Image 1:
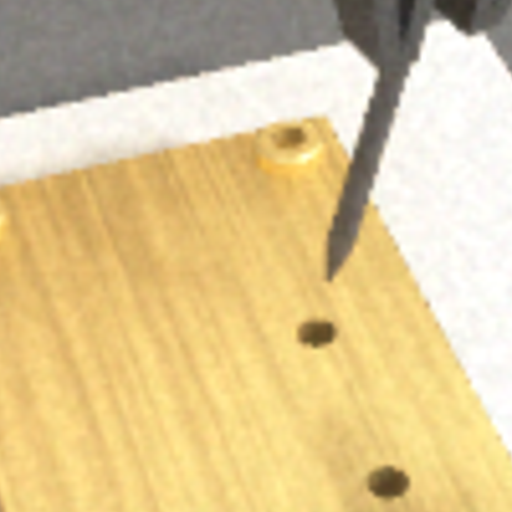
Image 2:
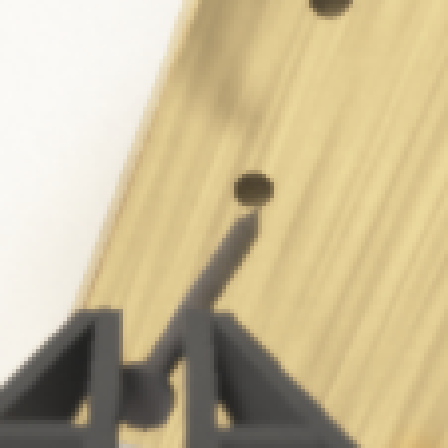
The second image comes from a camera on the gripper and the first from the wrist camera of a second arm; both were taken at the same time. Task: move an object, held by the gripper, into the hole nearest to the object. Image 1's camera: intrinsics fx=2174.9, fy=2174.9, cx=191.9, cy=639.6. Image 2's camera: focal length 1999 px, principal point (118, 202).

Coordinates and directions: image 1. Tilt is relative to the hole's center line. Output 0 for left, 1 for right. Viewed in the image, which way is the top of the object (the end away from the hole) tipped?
1

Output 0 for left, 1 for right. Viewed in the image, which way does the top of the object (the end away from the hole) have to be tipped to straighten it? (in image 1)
0
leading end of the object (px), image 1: (328, 282)
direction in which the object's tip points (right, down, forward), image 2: [0.34, -0.44, 0.83]
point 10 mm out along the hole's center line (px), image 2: (257, 248)
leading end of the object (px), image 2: (258, 210)
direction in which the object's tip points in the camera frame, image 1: [-0.22, 0.74, 0.63]
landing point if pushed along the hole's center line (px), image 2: (255, 169)
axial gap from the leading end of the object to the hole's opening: 7.2 mm
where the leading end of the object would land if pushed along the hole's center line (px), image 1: (329, 345)
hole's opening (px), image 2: (253, 190)
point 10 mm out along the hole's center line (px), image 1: (313, 243)

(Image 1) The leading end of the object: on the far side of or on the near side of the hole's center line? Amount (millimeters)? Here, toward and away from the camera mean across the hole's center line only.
near side, 1.7 mm

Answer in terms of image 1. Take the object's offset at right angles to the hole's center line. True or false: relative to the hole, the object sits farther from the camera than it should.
False
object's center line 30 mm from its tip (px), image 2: (140, 395)
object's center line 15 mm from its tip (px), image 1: (376, 125)
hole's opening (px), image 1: (316, 332)

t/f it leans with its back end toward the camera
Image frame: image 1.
false

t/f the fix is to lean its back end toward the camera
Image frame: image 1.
true

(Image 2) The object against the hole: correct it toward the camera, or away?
away

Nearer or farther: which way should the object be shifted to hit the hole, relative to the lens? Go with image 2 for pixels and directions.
Farther
